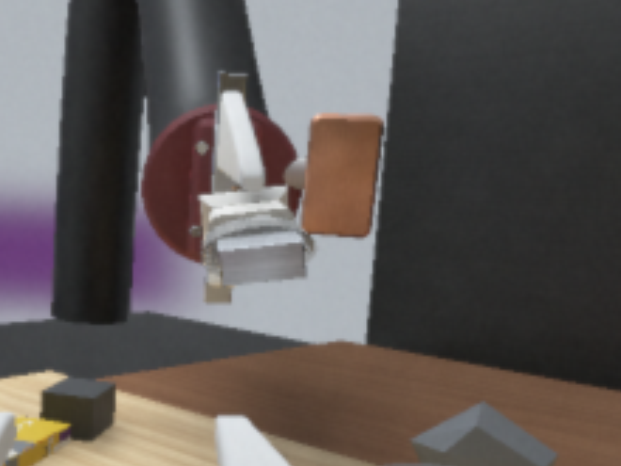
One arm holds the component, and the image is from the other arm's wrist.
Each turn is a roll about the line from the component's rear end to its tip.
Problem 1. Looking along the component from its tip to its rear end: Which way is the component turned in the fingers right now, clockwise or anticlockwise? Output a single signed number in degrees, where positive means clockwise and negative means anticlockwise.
-10

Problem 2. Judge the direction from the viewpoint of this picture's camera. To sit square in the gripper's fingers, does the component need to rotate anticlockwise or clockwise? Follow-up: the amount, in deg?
10° clockwise

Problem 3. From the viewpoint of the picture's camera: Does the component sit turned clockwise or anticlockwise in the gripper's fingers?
anticlockwise
